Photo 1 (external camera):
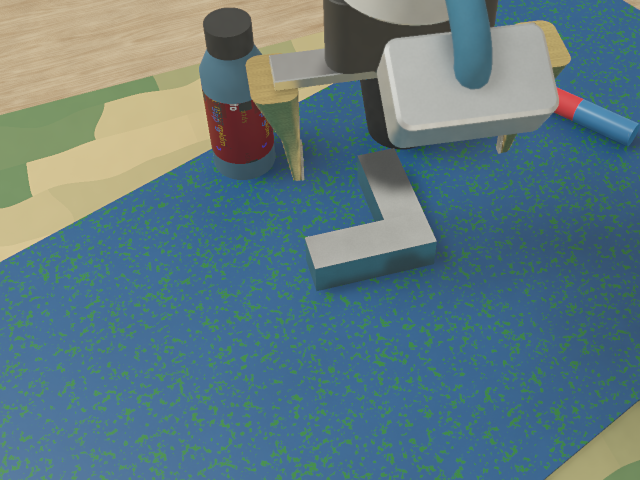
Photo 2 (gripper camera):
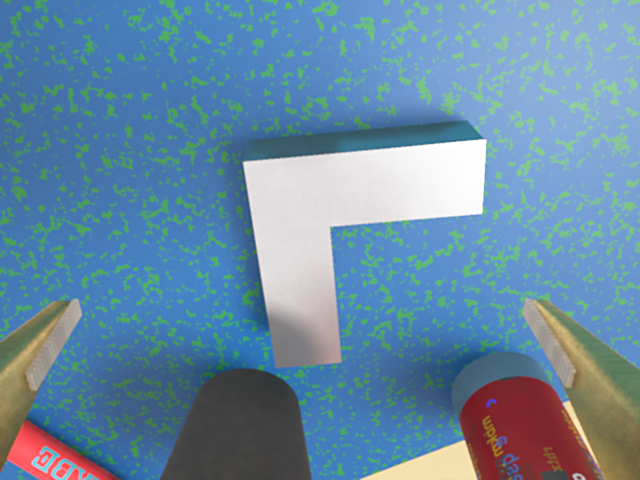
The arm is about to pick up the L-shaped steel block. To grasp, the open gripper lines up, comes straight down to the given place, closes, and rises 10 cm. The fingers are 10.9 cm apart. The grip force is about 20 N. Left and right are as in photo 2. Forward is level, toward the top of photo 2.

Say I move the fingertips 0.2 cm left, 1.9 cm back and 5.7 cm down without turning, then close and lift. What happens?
It's held firmly, and lifts cleanly.

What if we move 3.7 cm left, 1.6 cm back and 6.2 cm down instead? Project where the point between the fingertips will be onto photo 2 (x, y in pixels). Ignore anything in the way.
(201, 246)

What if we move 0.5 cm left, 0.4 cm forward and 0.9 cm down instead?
(283, 274)

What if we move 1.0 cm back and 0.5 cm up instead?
(304, 353)

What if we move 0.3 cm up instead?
(303, 314)
